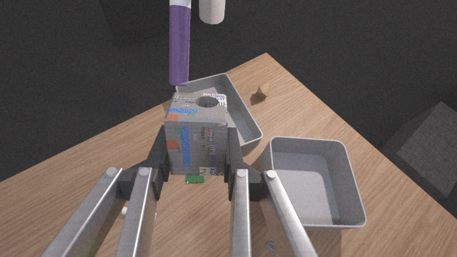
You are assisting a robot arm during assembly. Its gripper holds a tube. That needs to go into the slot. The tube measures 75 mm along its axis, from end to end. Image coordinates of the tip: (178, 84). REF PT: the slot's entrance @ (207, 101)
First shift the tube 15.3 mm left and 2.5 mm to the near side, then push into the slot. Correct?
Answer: No. That move goes the wrong way. Tilt the tube's back end 4° left and 18° to the near side, pivoting on its tip. Move the tube 15.3 mm right and 2.5 mm to the near side. Then push it straight in.

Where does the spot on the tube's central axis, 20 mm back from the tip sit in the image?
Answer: (179, 45)

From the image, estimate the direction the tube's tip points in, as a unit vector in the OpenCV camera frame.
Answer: [-0.09, 0.95, 0.31]

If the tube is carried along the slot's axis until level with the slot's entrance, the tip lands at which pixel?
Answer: (179, 99)

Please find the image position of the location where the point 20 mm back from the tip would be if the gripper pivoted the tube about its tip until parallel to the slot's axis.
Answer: (176, 46)
